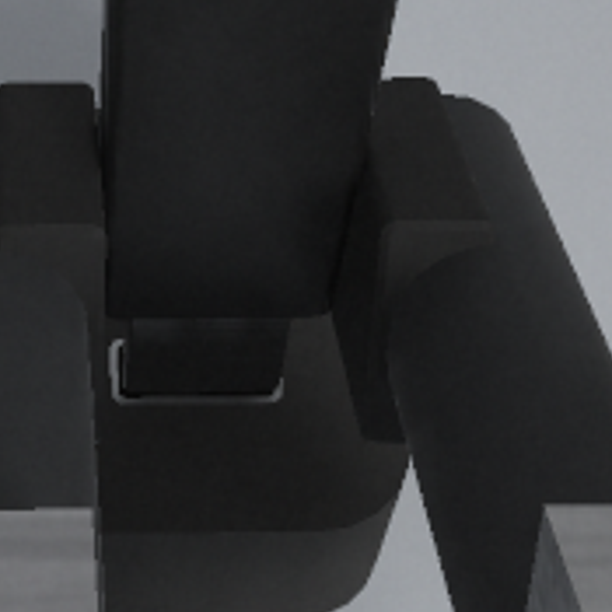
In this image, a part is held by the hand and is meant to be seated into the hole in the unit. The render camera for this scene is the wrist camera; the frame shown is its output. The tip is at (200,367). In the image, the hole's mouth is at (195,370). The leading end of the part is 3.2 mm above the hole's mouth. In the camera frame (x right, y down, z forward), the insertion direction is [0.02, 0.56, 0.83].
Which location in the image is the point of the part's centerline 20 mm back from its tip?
(219,215)
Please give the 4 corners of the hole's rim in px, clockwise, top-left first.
(116,344), (270,343), (275,396), (119,398)
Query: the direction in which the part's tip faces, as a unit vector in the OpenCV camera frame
[0.02, 0.60, 0.80]
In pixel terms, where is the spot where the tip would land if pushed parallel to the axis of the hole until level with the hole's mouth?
(197,387)
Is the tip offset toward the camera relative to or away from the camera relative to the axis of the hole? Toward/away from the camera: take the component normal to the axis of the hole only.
Toward
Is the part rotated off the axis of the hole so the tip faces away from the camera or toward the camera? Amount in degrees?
Toward, 2 deg
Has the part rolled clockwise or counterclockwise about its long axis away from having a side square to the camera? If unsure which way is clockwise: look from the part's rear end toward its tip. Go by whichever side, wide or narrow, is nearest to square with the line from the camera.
Counterclockwise
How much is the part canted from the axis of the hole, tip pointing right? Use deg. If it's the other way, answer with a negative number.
0
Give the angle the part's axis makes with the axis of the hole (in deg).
2 deg
